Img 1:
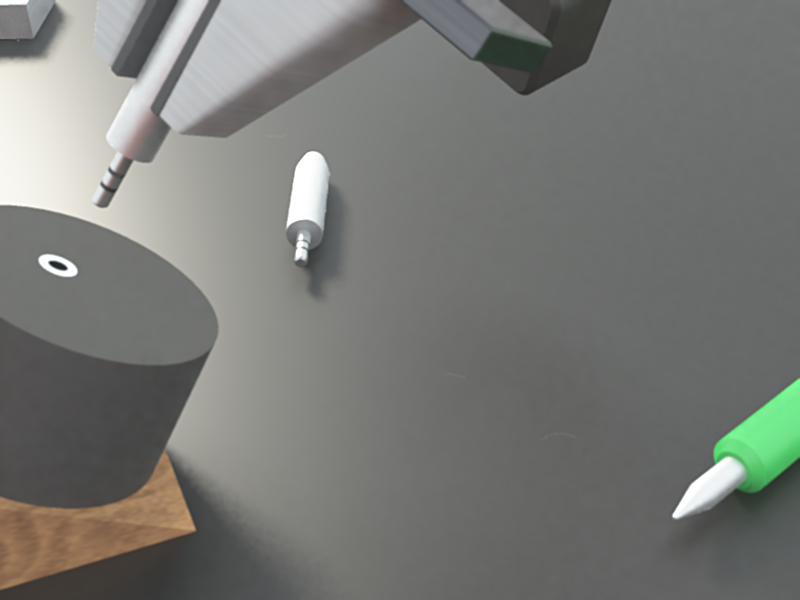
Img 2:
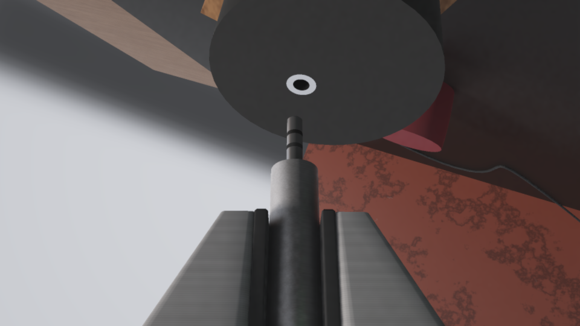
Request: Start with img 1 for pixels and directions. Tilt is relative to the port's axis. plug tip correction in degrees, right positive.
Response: 5

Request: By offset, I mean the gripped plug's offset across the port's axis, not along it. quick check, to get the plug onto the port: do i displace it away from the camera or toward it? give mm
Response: toward the camera, 3.2 mm

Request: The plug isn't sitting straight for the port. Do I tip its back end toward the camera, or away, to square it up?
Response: Away

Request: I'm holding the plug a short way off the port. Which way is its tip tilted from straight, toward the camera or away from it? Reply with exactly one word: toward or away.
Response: away

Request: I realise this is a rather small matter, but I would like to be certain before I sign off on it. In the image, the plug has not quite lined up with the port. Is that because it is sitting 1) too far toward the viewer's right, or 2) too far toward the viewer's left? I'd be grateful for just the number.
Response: 1

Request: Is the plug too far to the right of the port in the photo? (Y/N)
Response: Y

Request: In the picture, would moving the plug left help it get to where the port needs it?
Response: Yes
